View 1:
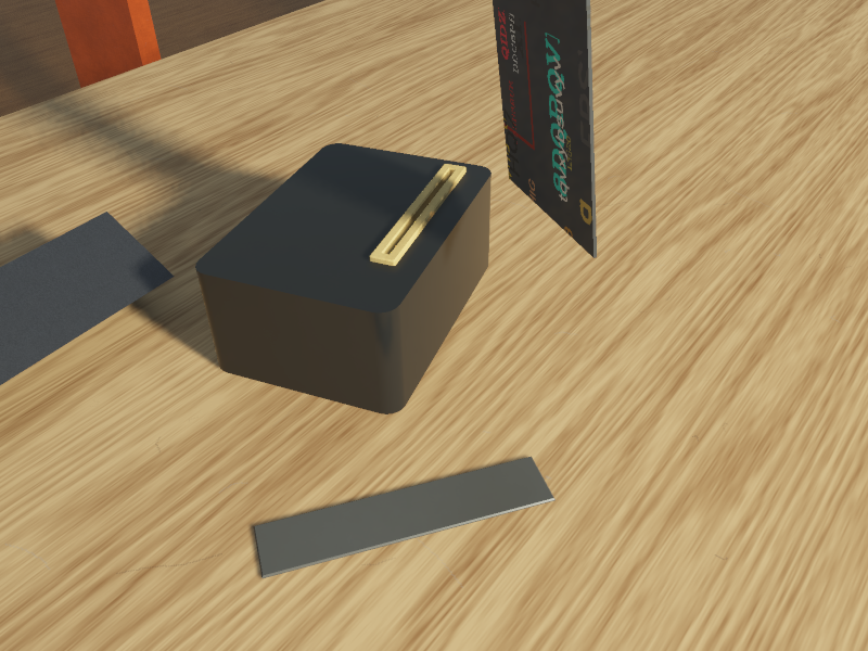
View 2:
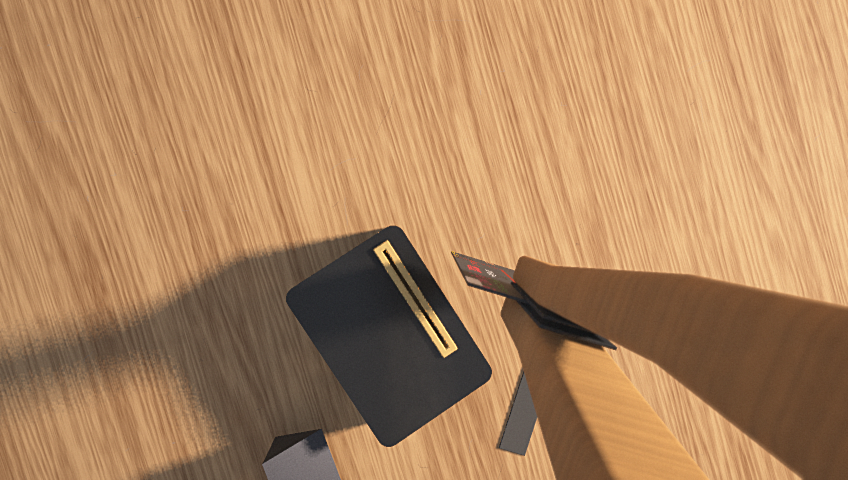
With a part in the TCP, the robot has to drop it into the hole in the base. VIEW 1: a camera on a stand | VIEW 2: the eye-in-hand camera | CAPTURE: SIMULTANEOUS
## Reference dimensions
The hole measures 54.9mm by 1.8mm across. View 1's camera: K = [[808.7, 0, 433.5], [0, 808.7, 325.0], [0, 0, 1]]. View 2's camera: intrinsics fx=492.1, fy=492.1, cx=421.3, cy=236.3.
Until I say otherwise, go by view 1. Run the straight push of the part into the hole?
Not yet. Tilt the part's tail end 7 degrees right and 2 degrees towards the camera, pivoting on its tip. Turn it 40 degrees clockwise, as seen from its tail end. Move the part 37 mm left and 22 mm away from the camera. Then guide it straight in.
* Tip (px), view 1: (548, 214)
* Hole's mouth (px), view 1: (421, 207)
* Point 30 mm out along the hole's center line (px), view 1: (418, 116)
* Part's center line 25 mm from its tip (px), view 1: (543, 129)
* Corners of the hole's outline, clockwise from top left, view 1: (449, 168), (454, 169), (389, 252), (383, 251)
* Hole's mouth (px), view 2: (415, 299)
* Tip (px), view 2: (507, 269)
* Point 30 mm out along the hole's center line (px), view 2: (422, 309)
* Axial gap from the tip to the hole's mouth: 11 mm
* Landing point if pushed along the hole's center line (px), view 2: (501, 267)
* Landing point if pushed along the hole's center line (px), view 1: (546, 248)
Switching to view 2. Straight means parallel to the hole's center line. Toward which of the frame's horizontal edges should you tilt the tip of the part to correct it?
Toward the bottom edge
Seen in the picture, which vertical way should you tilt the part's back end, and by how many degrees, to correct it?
Up, 4°
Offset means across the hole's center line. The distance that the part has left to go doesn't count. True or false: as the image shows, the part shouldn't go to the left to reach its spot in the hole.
False
